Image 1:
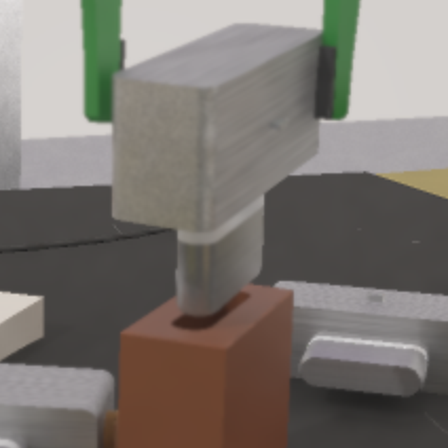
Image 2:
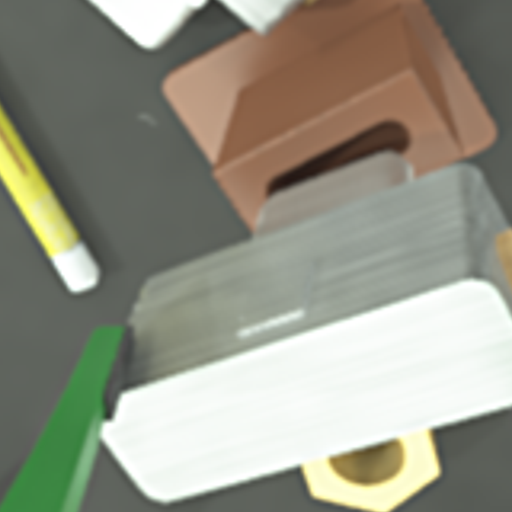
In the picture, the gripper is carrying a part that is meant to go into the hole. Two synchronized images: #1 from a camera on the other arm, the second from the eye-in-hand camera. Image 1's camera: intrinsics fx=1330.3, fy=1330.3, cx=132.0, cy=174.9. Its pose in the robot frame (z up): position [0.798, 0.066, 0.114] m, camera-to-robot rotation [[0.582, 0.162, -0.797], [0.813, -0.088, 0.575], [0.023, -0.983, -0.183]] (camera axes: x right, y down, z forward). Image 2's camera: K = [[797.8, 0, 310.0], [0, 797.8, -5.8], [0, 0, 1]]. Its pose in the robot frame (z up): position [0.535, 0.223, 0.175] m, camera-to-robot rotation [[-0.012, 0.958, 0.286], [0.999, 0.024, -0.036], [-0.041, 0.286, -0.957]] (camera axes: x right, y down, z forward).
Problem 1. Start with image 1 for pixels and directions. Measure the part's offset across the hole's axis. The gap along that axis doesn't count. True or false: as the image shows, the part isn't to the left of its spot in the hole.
True
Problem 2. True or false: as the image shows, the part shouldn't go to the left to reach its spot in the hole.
False
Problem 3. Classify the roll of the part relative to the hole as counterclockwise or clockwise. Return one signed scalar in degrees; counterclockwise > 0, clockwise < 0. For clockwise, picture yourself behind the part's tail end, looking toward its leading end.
-3
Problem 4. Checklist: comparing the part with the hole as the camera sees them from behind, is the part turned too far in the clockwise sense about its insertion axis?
Yes
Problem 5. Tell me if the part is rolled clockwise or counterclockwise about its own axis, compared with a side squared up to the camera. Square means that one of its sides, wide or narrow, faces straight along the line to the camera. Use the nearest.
Clockwise
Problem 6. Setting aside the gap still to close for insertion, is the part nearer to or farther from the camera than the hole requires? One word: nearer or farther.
nearer
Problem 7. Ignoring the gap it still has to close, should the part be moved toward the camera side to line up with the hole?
No
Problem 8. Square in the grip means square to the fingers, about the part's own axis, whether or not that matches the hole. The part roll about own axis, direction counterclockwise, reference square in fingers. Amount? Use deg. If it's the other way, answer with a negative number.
27
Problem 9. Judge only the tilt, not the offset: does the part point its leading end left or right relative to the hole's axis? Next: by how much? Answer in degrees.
1° right
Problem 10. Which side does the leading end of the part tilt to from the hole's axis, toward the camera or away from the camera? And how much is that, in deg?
6° away
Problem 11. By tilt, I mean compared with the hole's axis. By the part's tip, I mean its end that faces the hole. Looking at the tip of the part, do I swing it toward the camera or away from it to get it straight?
Toward
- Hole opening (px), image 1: (212, 309)
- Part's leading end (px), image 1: (220, 289)
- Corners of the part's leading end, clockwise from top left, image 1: (172, 311), (230, 263), (264, 269), (209, 318)
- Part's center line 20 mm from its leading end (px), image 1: (223, 188)
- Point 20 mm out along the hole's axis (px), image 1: (216, 207)
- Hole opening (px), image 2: (337, 166)
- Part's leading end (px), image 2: (335, 190)
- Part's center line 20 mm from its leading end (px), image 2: (324, 264)
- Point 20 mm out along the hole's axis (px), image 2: (336, 227)
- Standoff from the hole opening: 4 mm
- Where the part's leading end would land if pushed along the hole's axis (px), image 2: (336, 177)
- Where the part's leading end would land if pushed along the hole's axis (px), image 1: (219, 312)
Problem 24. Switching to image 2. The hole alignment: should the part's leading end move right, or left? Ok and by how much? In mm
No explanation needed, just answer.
0 mm
